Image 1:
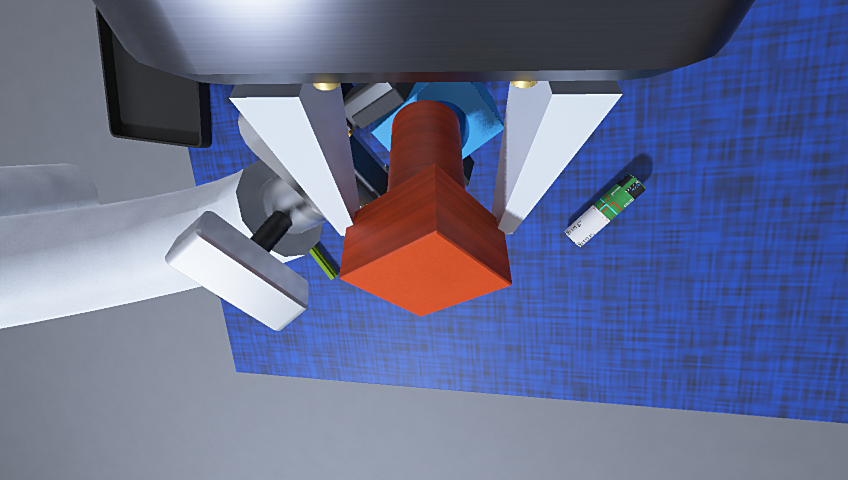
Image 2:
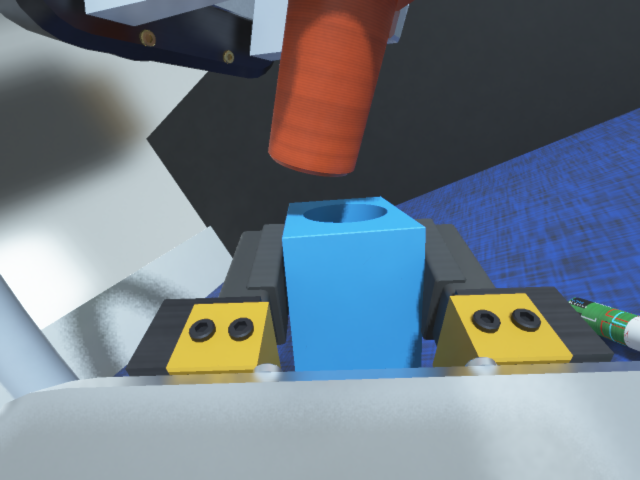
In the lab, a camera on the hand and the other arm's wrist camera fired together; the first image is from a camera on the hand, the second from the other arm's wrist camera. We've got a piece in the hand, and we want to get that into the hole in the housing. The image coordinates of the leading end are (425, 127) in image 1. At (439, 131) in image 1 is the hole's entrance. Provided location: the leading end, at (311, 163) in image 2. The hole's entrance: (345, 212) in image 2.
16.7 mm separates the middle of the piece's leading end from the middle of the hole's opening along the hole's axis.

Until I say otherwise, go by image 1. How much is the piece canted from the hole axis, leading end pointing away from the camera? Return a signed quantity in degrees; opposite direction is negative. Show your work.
If it were straight, the piece would be seen about 21° from end-on
It's seen about 39° from end-on
Its rear end leans 39 - 21 = 18° farther from the camera, so its leading end points closer to the camera
Final answer: -18
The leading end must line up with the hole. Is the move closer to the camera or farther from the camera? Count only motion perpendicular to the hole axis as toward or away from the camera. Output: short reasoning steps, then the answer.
Image 1: leading end at (425, 127), hole at (439, 131)
Image 2: leading end at (311, 163), hole at (345, 212)
Let g be the gap along the axis, d the offset away from image 1's camera, and s the offset to the right in image 1
s ≈ -5.8 mm
In image 1 it looks -2.0 mm out along the axis: 0.37 g + 0.93 d + 0.04 s = -2.0
In image 2 it looks 16.2 mm out along the axis: 0.98 g - 0.12 d + 0.19 s = 16.2
Solving: g = 16.6 mm, d = -8.5 mm
Final answer: farther
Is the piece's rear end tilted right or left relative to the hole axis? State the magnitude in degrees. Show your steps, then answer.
Leading end at (425, 127)
50 mm back along its center line: (426, 223)
If it were straight, that would be at (423, 186)
The difference has a component of 2.2 px right
At about 3.06 px/mm, that's 2.2 / 3.06 = 0.7 mm
Its rear end leans asin(0.7 / 50) = 1° that way, so its leading end points left
Final answer: right, 1°
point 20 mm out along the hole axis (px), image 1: (439, 149)
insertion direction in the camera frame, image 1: [0.02, -0.61, 0.80]
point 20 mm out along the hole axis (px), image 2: (342, 151)
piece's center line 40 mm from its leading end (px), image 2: (339, 18)
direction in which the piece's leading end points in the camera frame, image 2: [-0.21, 0.88, 0.43]
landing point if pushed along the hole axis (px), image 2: (314, 213)
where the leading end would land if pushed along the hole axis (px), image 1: (426, 113)
